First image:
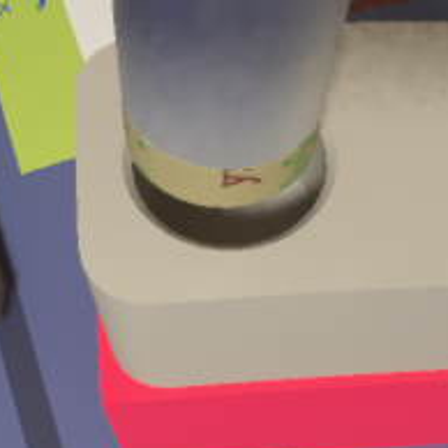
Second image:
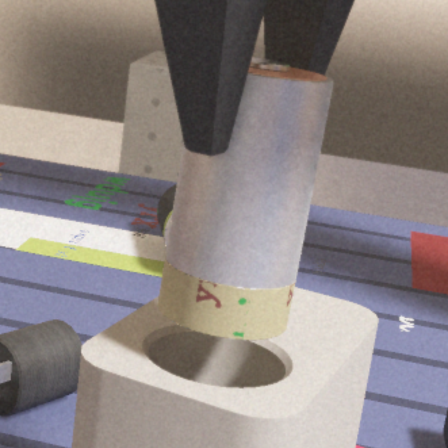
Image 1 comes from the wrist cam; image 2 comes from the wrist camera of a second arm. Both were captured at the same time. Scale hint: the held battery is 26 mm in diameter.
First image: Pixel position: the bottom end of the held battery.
[221, 125]
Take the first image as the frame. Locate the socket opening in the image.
[229, 155]
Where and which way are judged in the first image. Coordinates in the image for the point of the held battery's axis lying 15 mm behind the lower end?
[225, 62]
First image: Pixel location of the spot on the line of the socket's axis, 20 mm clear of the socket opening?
[227, 75]
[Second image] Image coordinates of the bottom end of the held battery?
[221, 316]
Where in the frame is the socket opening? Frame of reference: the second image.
[217, 353]
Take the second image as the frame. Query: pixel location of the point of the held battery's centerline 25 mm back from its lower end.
[242, 195]
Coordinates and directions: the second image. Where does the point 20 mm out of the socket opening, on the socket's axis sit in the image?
[230, 260]
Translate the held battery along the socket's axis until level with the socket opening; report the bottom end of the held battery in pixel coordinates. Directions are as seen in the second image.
[216, 355]
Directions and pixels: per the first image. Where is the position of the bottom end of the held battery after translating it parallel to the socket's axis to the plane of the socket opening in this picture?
[222, 157]
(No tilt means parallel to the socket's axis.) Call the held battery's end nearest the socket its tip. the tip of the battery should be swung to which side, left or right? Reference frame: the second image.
right
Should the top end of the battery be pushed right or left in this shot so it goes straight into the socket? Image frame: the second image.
Left.
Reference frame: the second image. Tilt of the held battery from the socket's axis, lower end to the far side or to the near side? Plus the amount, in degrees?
Near side, 2°
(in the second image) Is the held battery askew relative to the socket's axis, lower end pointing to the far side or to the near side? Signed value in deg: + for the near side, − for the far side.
+2
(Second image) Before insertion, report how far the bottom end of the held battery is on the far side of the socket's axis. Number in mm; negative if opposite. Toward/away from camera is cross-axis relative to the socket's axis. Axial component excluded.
-1.1
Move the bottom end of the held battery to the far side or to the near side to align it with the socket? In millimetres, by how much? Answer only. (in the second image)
Far side, 1.1 mm
